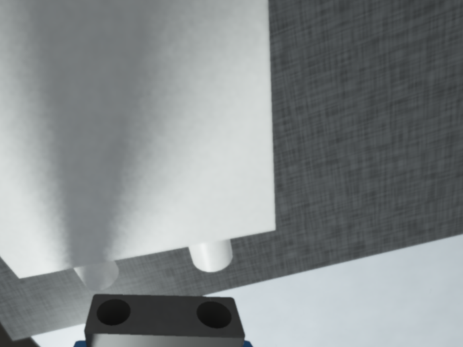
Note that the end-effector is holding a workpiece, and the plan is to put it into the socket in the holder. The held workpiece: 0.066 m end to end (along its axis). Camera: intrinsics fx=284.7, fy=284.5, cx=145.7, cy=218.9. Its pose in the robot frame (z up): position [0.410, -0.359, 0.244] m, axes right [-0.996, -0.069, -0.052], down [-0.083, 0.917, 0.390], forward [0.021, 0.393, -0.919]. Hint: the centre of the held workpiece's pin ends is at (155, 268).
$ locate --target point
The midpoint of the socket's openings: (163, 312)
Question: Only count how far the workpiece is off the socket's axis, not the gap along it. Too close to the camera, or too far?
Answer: Too close.

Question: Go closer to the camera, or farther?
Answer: Farther.

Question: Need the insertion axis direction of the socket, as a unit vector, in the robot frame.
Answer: [-0.07, 0.99, -0.13]

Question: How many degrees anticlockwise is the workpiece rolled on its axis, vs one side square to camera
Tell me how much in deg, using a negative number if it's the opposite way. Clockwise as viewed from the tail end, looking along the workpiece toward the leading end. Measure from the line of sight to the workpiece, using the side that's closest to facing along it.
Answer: -17

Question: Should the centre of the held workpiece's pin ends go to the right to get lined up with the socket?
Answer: Yes

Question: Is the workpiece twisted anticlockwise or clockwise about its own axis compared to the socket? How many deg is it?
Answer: 1 deg clockwise

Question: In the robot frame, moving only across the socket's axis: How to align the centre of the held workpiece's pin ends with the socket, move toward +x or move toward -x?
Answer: -x

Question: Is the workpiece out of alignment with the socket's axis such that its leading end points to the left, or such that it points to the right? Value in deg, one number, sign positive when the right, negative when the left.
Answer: +16

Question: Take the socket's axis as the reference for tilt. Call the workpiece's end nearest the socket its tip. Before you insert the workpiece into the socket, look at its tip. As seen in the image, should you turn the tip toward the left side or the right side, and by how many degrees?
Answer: The left side, 16 degrees

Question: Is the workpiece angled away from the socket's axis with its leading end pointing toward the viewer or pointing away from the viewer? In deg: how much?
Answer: 8 deg away

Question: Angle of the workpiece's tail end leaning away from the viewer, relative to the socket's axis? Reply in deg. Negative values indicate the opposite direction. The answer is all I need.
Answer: -8

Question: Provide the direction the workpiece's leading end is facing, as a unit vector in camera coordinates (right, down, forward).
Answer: [0.29, 0.76, 0.59]

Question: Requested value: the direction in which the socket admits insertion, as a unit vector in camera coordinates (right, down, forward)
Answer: [0.01, 0.86, 0.50]

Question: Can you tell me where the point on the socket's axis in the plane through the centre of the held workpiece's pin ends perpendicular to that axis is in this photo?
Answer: (165, 265)

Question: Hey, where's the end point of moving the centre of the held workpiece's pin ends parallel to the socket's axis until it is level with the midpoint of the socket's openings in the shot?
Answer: (154, 316)
